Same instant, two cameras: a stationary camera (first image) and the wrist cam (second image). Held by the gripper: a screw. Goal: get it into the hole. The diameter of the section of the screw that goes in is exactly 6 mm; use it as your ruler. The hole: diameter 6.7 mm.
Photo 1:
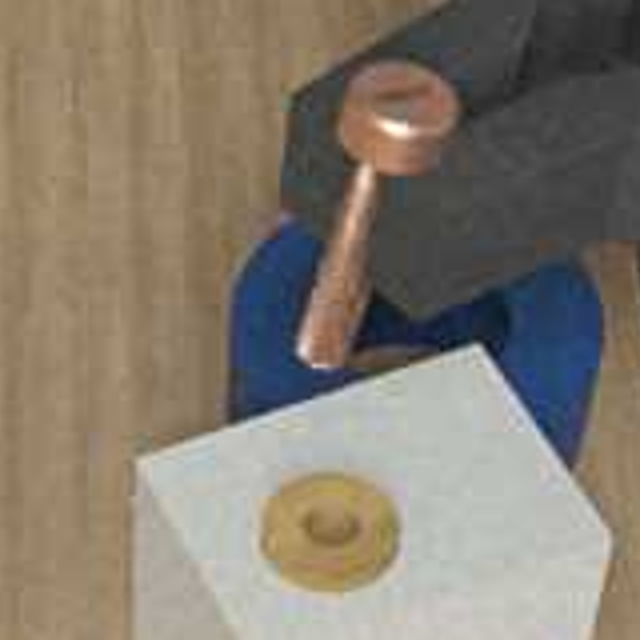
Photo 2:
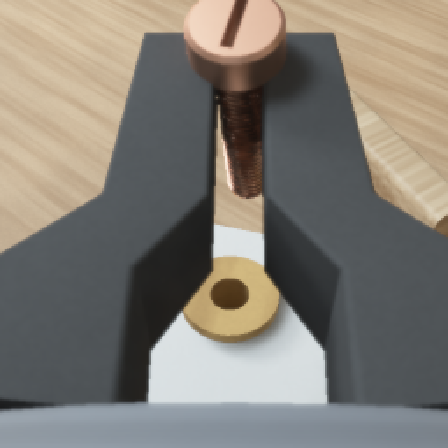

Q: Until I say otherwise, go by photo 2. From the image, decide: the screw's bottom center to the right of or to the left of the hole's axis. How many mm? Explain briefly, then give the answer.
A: Bottom at [248, 182], hole at [229, 294]
Gap along the axis ≈ 27.7 mm
Pushed straight in, it lands at [246, 288]
Its miss has a component of 16.7 px to the right
Scale that way ≈ 5.97 px/mm
Offset = 16.7 / 5.97 = 2.8 mm
So: 2.8 mm right
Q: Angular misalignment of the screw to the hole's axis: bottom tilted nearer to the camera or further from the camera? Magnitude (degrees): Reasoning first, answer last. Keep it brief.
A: If it were straight, the screw would be seen about 42° from end-on
It's seen about 31° from end-on
Its rear end leans 42 - 31 = 11° nearer to the camera, so its bottom points further from the camera
So: 11° further
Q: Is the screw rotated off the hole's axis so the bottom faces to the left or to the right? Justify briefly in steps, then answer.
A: Bottom at [248, 182]
30 mm back along its center line: [236, 47]
If it were straight, that would be at [251, 14]
The difference has a component of 14.2 px to the left
At about 8.55 px/mm, that's 14.2 / 8.55 = 1.7 mm
Its rear end leans asin(1.7 / 30) = 3° that way, so its bottom points to the right
So: right
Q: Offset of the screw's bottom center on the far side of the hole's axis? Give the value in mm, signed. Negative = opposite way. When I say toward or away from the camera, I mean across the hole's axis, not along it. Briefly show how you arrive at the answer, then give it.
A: Photo 2: bottom at [248, 182], hole at [229, 294]
Photo 1: bottom at [321, 351], hole at [330, 525]
Let g be the gap along the axis, d the offset away from photo 2's camera, and s the offset to the right in photo 2
s ≈ 2.8 mm
In photo 2 it looks 16.2 mm out along the axis: 0.55 g + 0.83 d - 0.02 s = 16.2
In photo 1 it looks 18.7 mm out along the axis: 0.64 g - 0.53 d + 0.55 s = 18.7
Solving: g = 27.8 mm, d = 1.2 mm
So: 1.2
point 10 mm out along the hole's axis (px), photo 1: [336, 469]
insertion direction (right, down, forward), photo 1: [0.06, 0.54, 0.84]
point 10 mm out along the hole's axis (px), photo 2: [229, 260]
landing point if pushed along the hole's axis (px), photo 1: [307, 515]
